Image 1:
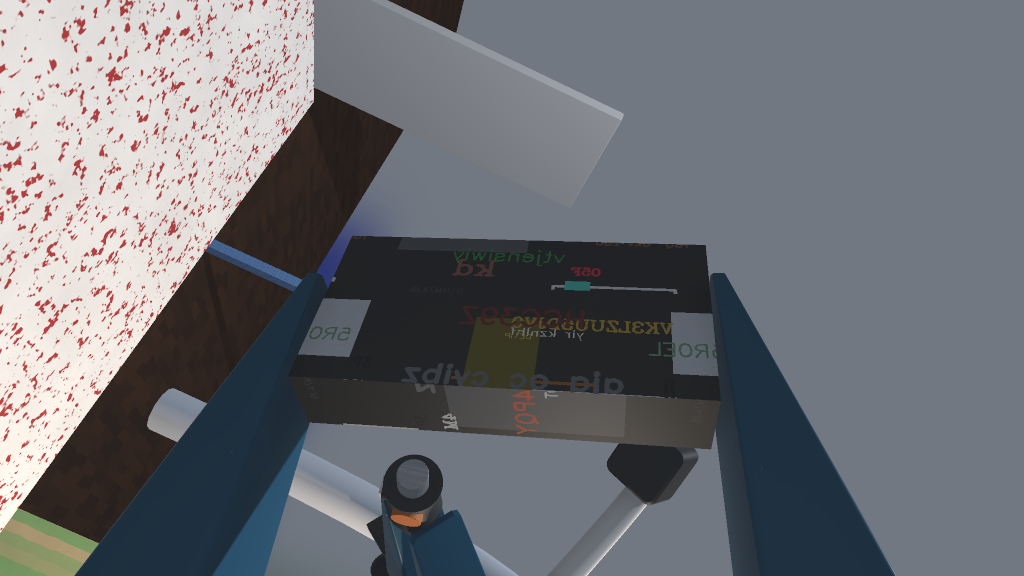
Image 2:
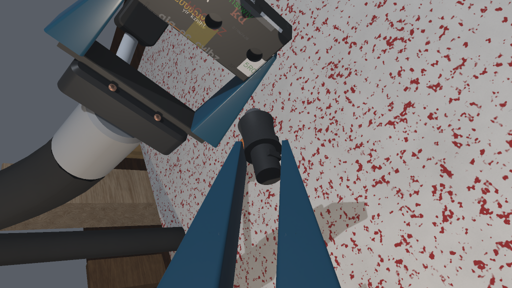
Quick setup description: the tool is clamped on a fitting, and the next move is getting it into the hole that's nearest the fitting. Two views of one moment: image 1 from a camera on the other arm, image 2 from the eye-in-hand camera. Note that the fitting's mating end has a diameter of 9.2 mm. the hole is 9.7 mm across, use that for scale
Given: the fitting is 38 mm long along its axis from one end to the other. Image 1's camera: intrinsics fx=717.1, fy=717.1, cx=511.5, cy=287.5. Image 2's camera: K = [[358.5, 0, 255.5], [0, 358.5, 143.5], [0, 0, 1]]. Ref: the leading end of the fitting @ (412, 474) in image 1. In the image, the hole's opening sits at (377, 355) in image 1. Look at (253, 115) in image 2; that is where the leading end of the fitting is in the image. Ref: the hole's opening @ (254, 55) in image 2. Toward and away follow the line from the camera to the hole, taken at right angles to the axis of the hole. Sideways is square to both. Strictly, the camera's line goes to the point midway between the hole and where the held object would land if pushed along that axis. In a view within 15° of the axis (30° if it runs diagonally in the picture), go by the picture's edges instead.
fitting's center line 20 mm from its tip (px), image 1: (414, 498)
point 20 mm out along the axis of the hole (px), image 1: (393, 409)
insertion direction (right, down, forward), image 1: [-0.07, -0.73, -0.68]
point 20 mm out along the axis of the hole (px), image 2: (251, 74)
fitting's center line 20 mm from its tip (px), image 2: (261, 144)
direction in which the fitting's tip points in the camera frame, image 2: [-0.18, -0.71, 0.68]
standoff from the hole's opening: 54.3 mm
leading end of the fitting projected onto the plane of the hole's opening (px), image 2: (261, 53)
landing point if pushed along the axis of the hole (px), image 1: (372, 343)
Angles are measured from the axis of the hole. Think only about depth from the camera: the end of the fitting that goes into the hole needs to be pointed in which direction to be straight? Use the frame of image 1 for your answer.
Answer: Away from the camera
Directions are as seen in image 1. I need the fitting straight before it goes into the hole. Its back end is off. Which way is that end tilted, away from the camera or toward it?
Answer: Away from the camera.
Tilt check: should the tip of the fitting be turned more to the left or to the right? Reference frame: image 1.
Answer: left
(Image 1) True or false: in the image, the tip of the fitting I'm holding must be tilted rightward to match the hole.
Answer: False
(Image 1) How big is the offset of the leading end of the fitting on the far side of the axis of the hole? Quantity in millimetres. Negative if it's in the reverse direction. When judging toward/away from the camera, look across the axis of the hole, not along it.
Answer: 4.1
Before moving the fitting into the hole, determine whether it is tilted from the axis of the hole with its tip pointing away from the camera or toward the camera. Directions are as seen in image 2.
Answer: away
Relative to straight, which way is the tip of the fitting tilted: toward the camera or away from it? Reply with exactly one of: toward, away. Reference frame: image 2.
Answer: away
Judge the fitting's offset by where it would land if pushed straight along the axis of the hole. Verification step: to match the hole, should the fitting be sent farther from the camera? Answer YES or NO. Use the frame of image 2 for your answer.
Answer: YES
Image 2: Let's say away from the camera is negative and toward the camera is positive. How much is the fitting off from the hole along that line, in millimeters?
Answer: +1.7 mm
